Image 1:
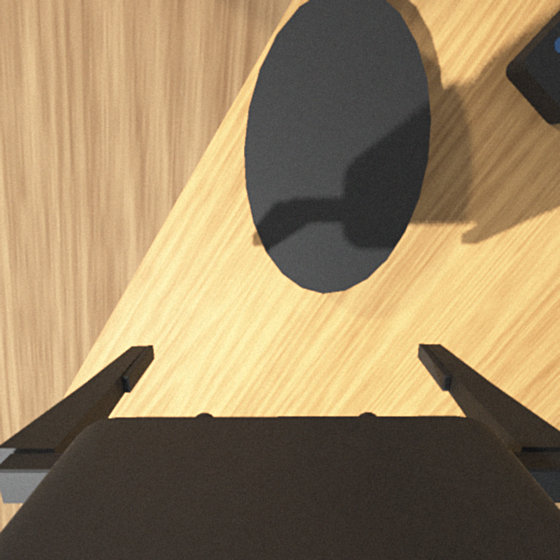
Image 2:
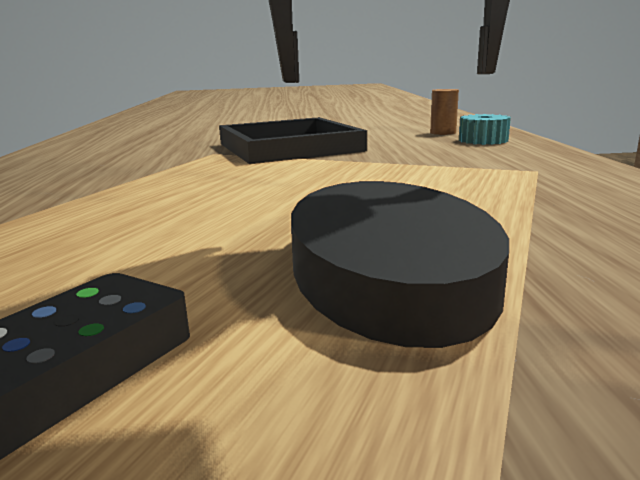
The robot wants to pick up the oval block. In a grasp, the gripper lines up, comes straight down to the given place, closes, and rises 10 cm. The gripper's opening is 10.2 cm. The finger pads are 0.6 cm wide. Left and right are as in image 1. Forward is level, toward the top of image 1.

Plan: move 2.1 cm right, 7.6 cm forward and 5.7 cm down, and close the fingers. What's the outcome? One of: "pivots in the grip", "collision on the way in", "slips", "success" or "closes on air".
success

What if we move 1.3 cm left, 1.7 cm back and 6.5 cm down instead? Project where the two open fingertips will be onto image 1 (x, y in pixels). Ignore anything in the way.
[172, 328] and [353, 327]

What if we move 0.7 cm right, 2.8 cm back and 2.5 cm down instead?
[192, 382] and [409, 381]

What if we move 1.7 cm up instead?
[138, 373] and [434, 371]

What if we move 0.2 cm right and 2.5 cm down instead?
[176, 327] and [402, 326]
